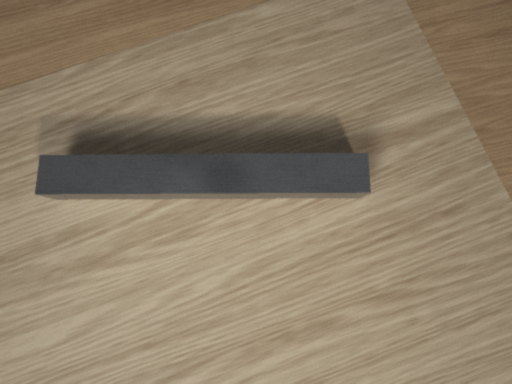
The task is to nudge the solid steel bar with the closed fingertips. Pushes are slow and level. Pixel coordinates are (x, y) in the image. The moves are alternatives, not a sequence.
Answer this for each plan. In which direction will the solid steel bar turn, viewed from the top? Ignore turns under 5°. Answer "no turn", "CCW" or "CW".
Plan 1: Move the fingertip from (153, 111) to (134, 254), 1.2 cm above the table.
CCW
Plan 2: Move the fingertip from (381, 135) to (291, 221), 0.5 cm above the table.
CW
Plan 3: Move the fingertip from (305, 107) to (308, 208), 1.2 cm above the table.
CW
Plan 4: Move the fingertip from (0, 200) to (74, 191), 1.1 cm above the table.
no turn
